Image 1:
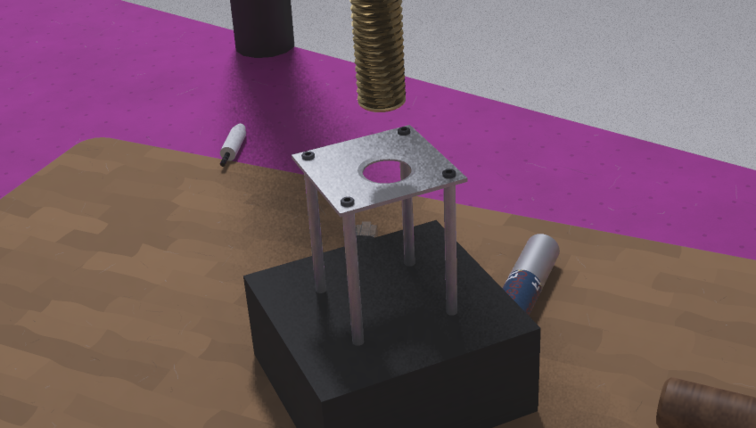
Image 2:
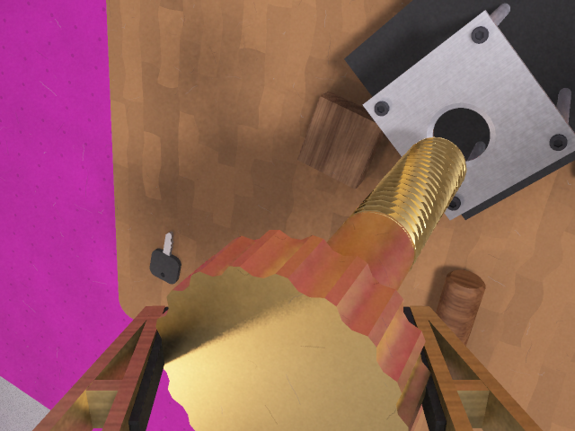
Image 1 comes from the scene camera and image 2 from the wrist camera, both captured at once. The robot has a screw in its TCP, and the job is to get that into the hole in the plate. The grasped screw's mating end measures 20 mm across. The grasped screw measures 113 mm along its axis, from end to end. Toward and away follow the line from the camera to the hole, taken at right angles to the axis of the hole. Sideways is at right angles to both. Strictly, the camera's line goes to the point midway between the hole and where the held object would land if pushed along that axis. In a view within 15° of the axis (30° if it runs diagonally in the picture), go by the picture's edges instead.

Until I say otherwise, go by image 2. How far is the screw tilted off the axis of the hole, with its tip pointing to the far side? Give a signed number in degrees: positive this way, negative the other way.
-1.4
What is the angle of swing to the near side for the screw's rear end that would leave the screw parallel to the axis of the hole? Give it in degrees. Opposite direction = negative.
1.4
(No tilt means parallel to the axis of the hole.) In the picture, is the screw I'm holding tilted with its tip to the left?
No
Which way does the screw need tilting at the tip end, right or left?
Left
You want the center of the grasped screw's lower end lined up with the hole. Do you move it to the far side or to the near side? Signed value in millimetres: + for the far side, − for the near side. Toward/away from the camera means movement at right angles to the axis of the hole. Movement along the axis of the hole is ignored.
-1
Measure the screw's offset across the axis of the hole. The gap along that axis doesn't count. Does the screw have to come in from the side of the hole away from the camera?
Yes
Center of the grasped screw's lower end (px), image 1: (381, 101)
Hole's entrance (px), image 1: (386, 168)
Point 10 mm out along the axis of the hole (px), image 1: (385, 147)
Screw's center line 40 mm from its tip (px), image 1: (376, 8)
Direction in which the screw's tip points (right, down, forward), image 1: [0.05, 0.83, 0.56]
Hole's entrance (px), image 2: (460, 136)
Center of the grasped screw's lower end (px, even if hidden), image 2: (436, 165)
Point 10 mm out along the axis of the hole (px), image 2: (455, 144)
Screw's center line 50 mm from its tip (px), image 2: (387, 231)
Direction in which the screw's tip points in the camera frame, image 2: [0.45, -0.41, 0.80]
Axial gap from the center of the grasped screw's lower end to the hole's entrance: 32 mm
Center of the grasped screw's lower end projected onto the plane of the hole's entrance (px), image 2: (454, 135)
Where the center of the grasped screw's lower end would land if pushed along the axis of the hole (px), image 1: (385, 171)
